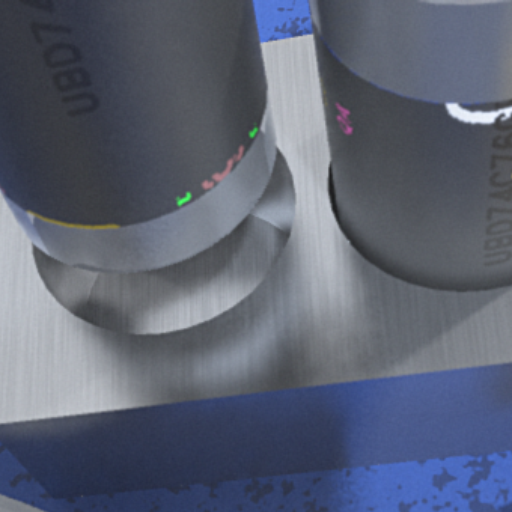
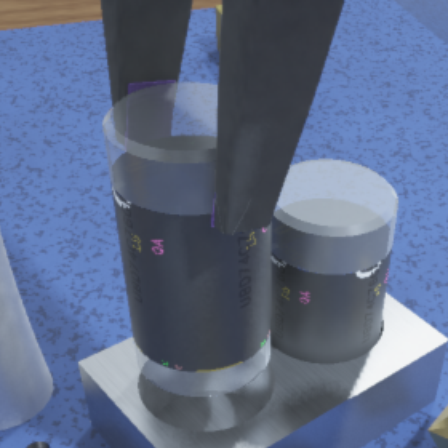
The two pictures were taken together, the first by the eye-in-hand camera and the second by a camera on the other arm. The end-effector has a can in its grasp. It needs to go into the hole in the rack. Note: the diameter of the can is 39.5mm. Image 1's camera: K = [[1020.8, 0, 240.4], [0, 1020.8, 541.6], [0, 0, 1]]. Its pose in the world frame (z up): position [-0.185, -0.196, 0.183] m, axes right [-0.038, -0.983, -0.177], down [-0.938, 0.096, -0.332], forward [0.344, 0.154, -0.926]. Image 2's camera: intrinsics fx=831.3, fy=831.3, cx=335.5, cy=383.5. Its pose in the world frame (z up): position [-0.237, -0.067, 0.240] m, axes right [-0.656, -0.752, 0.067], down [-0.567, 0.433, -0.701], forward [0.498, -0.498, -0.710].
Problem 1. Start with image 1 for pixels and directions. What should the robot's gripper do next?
It's lined up and straight, so push it straight in.
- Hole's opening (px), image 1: (160,214)
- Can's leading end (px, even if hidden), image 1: (143,167)
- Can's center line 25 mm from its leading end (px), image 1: (91,23)
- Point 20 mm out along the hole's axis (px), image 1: (123,121)
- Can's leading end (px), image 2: (204,355)
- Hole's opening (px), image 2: (207,380)
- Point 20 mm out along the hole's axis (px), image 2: (204,331)
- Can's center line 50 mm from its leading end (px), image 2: (194,209)
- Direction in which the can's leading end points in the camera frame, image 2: [-0.06, 0.73, 0.69]
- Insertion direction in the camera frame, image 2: [-0.07, 0.70, 0.71]
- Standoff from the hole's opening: 10.0 mm
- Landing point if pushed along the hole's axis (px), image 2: (205,379)
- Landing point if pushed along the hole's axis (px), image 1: (160,211)
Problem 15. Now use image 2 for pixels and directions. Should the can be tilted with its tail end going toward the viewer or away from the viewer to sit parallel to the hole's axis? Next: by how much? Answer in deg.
Toward, 2 degrees
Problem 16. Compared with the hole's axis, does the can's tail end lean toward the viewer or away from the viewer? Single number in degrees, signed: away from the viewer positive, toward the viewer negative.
2
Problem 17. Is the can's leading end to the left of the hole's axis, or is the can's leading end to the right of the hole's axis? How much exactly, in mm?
Left, 0.4 mm
